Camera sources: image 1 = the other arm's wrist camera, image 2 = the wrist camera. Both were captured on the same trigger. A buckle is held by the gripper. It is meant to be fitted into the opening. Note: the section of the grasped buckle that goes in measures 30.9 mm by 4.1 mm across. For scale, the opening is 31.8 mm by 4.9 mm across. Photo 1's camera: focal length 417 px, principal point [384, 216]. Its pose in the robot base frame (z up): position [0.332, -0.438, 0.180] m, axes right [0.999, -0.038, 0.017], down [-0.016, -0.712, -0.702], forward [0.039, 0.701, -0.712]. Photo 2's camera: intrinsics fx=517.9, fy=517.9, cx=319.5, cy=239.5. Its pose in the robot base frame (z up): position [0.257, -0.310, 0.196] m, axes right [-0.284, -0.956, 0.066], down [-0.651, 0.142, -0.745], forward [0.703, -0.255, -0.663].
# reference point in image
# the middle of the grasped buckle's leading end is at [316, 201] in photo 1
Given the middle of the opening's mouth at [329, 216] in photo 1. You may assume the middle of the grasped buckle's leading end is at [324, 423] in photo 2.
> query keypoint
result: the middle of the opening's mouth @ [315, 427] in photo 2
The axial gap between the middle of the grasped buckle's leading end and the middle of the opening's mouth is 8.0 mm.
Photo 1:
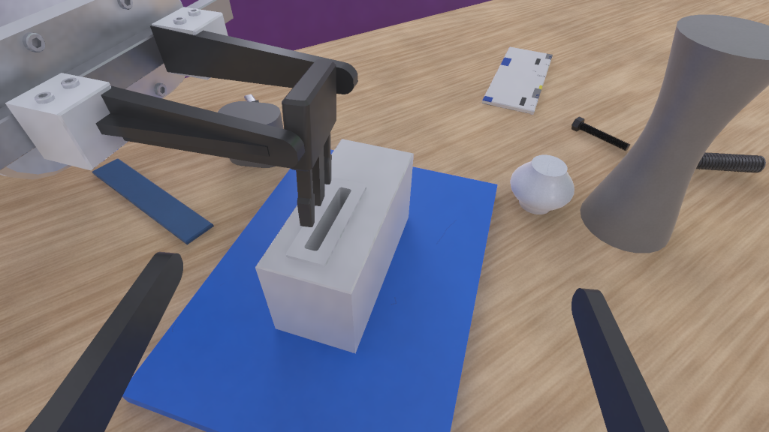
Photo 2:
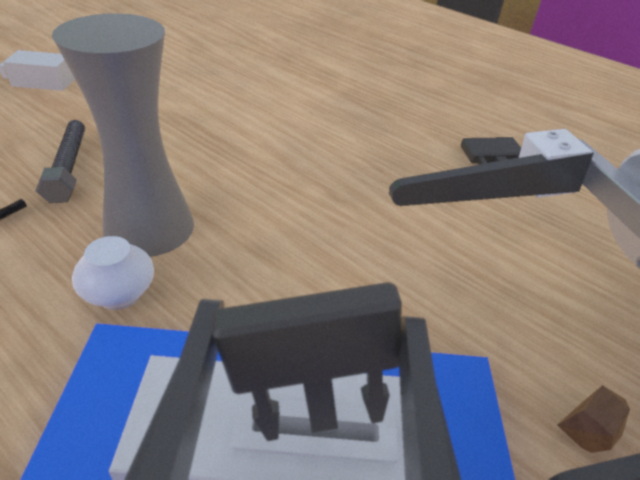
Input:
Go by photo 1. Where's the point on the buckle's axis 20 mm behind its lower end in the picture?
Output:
[314, 148]

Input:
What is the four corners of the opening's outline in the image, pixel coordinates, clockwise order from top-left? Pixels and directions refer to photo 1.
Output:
[339, 186], [352, 189], [317, 251], [303, 248]

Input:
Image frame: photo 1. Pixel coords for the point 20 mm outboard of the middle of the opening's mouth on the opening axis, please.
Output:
[324, 172]

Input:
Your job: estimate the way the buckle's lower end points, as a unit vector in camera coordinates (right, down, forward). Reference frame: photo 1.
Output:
[-0.06, 0.80, 0.60]

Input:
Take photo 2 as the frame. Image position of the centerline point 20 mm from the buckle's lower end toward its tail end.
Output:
[316, 374]

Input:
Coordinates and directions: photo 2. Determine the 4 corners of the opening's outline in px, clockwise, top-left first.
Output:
[254, 413], [378, 423], [379, 442], [251, 431]

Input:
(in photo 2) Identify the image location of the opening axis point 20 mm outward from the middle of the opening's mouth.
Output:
[321, 382]

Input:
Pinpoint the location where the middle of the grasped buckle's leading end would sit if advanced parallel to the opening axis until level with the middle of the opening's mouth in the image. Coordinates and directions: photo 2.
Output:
[321, 440]

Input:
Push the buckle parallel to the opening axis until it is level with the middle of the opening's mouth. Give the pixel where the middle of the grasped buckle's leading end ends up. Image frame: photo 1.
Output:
[319, 217]

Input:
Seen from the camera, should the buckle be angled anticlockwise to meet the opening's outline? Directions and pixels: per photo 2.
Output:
No

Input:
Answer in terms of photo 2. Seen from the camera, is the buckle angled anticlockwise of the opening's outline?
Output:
Yes

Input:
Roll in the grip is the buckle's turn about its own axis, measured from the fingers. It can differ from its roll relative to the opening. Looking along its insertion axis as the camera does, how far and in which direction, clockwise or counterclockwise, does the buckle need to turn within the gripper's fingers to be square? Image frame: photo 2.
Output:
It needs to turn 11° clockwise in the fingers.

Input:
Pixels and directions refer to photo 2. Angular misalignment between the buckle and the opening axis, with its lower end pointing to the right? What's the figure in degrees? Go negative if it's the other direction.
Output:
+9

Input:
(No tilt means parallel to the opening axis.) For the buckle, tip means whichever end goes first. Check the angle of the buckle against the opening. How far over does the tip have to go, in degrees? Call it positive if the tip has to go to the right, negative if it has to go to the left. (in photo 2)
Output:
-9°

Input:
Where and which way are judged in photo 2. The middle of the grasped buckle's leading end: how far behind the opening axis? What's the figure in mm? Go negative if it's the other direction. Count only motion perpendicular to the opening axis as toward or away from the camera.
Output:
-3.1

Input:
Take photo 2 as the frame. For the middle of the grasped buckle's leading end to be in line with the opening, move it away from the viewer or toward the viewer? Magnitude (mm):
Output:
3.1 mm away

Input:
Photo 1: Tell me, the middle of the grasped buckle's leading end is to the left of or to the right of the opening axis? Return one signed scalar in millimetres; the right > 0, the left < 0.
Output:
-3.6
